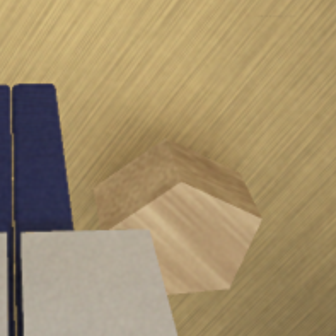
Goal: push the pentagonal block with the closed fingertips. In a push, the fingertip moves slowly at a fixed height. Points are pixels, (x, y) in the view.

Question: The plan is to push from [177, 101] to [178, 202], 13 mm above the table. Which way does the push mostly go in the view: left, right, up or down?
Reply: down

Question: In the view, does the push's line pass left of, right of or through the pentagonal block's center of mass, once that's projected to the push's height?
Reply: Through it

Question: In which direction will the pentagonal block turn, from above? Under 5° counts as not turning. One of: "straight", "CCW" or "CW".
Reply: straight
